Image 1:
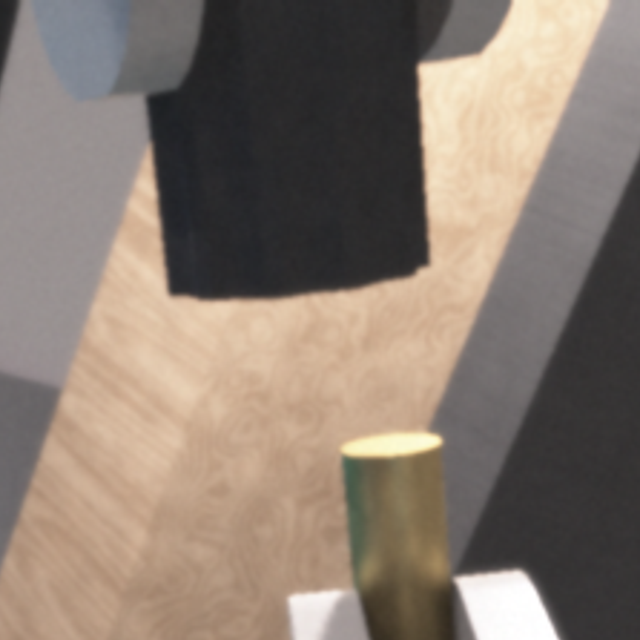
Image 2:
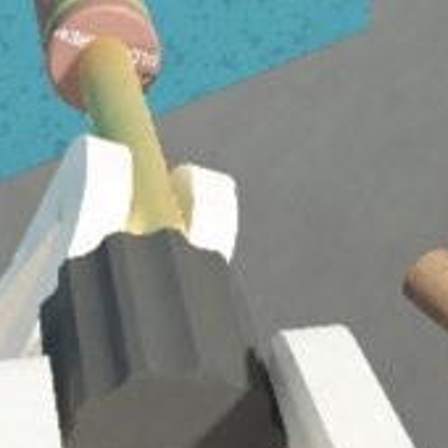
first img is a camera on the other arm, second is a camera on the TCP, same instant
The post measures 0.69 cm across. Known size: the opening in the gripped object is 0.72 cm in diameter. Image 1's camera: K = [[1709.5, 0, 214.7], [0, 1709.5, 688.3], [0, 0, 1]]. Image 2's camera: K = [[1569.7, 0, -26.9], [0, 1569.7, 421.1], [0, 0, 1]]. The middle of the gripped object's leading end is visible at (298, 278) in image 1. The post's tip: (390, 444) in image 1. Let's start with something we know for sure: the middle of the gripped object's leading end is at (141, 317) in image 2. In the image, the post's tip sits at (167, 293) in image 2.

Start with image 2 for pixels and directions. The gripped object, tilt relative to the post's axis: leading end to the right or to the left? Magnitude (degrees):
Right, 1°
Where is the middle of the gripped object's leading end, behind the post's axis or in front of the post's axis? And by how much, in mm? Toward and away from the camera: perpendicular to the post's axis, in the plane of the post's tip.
In front, 5.0 mm
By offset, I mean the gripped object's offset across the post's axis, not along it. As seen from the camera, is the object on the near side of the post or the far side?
near
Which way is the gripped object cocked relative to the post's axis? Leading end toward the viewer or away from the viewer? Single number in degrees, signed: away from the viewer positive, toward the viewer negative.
-2
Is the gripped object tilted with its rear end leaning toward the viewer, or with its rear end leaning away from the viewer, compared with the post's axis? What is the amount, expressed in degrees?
Away, 2°
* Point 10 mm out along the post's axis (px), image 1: (378, 296)
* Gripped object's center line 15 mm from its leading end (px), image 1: (277, 43)
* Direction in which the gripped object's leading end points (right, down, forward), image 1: [0.11, 0.93, 0.35]
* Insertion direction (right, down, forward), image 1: [0.11, 0.94, 0.31]
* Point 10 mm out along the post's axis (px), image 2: (182, 347)
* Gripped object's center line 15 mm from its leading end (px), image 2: (162, 418)
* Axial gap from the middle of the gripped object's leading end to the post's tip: 11.6 mm
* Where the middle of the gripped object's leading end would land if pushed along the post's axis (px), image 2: (126, 255)
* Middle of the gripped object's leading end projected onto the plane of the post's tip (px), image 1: (313, 446)
